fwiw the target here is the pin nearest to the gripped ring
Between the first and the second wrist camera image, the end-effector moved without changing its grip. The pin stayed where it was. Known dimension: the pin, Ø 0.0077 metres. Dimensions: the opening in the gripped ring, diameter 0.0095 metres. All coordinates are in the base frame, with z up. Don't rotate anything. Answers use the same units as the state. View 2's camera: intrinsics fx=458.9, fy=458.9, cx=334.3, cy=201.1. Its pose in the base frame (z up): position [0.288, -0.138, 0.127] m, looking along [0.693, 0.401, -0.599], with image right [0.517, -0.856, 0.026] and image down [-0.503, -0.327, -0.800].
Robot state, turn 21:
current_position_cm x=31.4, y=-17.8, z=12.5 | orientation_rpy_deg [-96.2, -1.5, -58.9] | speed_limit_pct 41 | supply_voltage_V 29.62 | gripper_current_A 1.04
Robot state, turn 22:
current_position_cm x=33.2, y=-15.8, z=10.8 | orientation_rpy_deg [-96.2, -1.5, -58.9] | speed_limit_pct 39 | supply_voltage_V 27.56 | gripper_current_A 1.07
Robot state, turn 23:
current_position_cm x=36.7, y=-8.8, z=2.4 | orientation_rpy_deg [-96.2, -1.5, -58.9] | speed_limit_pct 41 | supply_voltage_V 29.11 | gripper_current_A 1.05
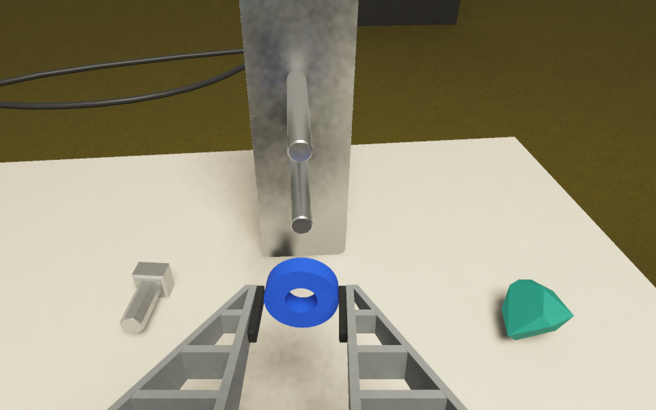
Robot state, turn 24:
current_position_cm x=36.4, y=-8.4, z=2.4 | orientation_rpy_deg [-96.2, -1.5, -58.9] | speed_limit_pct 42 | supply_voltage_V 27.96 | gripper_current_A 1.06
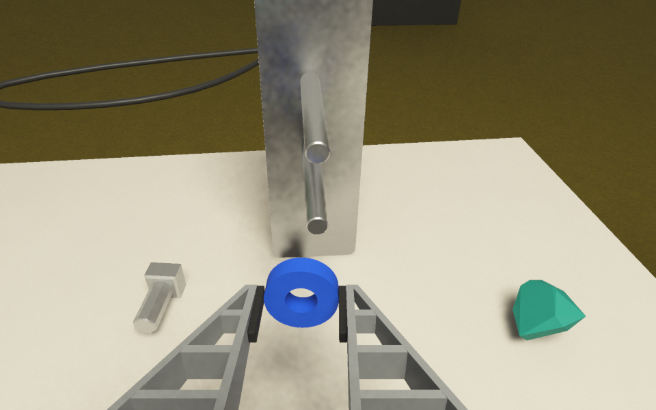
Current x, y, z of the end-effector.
x=36.4, y=-8.4, z=2.4

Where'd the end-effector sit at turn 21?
x=31.4, y=-17.8, z=12.5

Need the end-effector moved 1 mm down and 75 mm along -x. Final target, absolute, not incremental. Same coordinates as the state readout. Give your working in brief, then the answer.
Now at x=36.4, y=-8.4, z=2.4
Move by x=-7.5, y=0.0, z=-0.1
x: 36.4 - 7.5 = 28.9
y: -8.4 + 0.0 = -8.4
z: 2.4 - 0.1 = 2.3
Final answer: x=28.9, y=-8.4, z=2.3
